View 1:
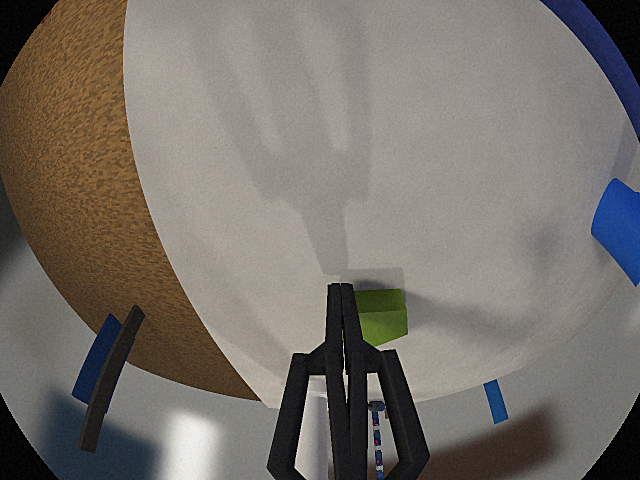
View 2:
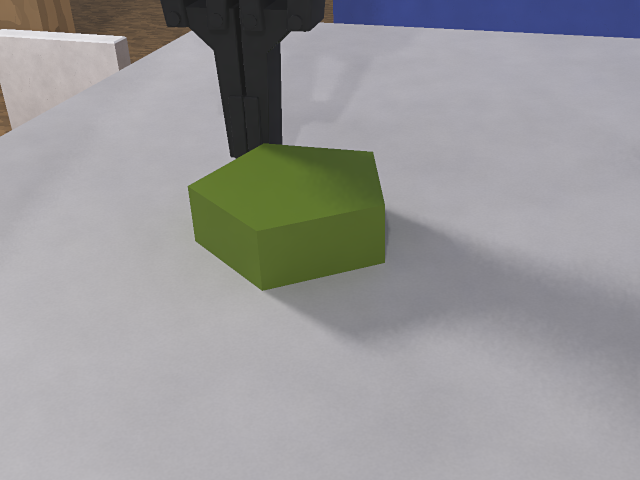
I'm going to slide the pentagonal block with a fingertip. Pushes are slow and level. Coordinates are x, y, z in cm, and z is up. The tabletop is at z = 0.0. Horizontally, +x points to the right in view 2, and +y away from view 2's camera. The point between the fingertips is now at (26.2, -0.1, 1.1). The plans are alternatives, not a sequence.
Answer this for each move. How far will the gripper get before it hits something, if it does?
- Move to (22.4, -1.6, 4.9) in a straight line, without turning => All the way
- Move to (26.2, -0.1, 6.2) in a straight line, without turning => All the way
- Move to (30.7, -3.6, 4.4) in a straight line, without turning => About 1.2 cm
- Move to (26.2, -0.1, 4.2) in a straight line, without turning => All the way
